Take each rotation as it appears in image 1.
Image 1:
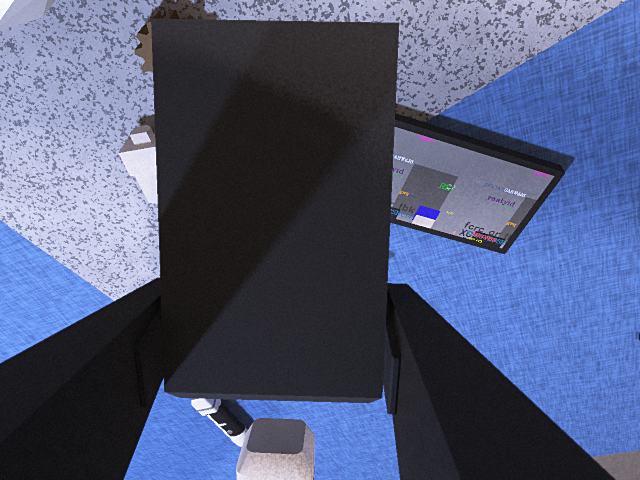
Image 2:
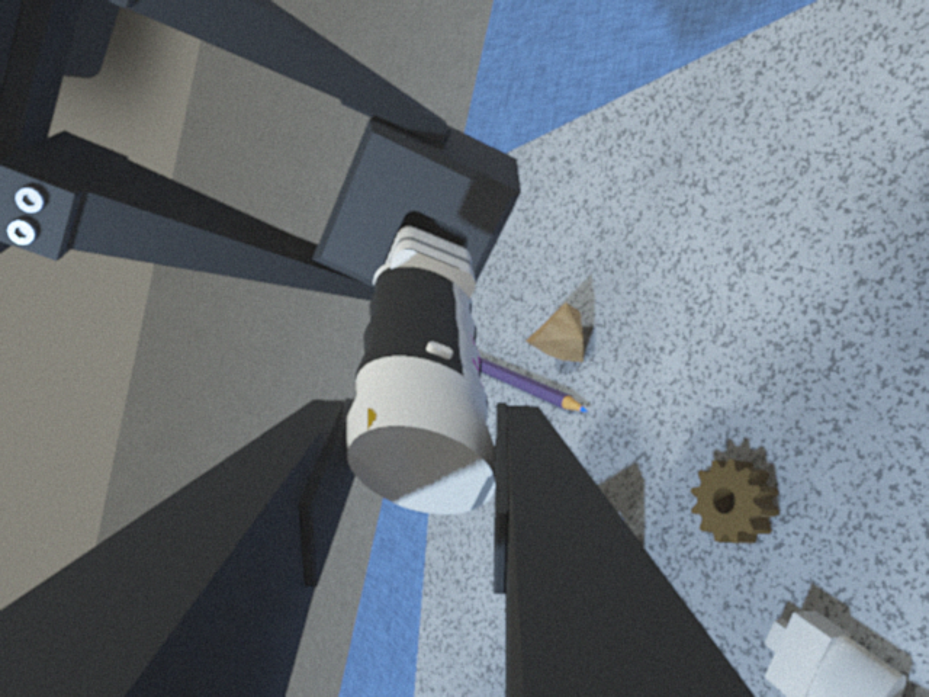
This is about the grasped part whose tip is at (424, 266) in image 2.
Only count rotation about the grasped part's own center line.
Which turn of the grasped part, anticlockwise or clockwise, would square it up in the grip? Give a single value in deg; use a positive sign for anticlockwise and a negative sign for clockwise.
-23
